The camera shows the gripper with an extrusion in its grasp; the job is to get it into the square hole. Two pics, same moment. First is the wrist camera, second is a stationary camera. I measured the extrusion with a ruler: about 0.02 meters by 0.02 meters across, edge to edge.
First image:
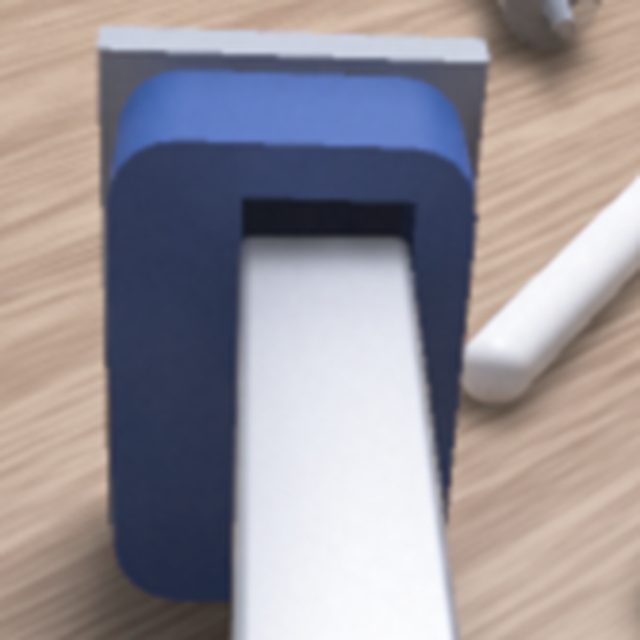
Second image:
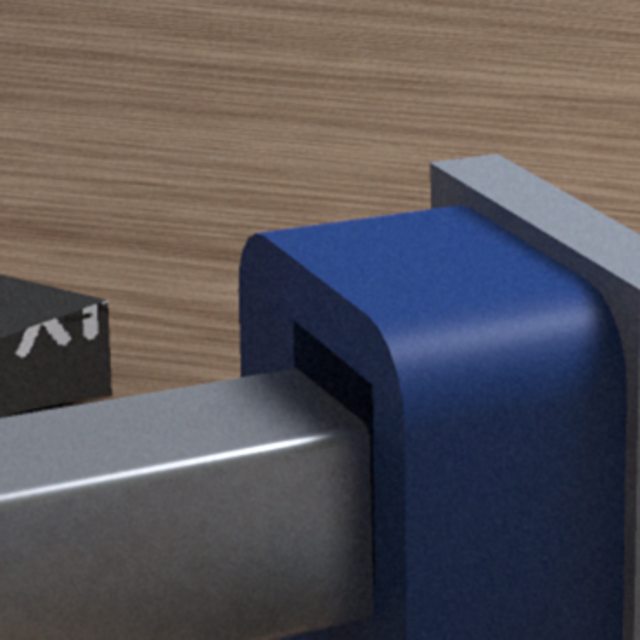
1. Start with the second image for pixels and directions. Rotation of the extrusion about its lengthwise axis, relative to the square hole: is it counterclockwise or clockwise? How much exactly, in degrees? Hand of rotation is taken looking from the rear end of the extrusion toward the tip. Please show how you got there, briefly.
Across its tip, its midline runs from (329, 394) to (334, 584)
Matched to the square hole, that would run from (330, 395) to (333, 584)
So it's rolled about 1° counterclockwise
=> 1° counterclockwise

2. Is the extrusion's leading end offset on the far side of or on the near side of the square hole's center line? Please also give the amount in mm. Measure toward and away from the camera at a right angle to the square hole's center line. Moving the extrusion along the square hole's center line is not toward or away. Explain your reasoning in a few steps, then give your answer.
The second image: tip at (331, 490), square hole at (333, 449)
The first image: tip at (322, 316), square hole at (325, 281)
Let g be the gap along the axis, d the offset away from the second image's camera, and s the offset downward in the second image
s ≈ 3.9 mm
In the second image it looks 0.8 mm out along the axis: 0.94 g + 0.33 d = 0.8
In the first image it looks -0.6 mm across the axis (right is positive): -0.95 d + 0.32 s = -0.6
Solving: g = 0.2 mm, d = 1.9 mm
=> 1.9 mm to the far side

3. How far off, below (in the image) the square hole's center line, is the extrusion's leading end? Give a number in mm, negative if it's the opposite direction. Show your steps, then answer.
Tip at (331, 490), square hole at (333, 449)
Gap along the axis ≈ 0.1 mm
Pushed straight in, it lands at (333, 490)
Its miss has a component of 40.3 px toward the bottom of the picture
Scale that way ≈ 10.25 px/mm
Offset = 40.3 / 10.25 = 3.9 mm
=> 3.9
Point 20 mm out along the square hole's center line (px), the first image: (329, 358)
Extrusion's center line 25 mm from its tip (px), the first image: (327, 415)
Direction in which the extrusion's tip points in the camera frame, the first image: [-0.01, -0.64, 0.77]
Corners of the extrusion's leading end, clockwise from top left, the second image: (291, 364), (369, 427), (373, 623), (297, 549)
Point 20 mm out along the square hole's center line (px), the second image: (127, 488)
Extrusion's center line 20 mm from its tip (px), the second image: (127, 531)
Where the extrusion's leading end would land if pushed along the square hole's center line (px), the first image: (322, 315)

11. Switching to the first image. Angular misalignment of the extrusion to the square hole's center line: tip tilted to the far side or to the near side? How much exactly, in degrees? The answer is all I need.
0°
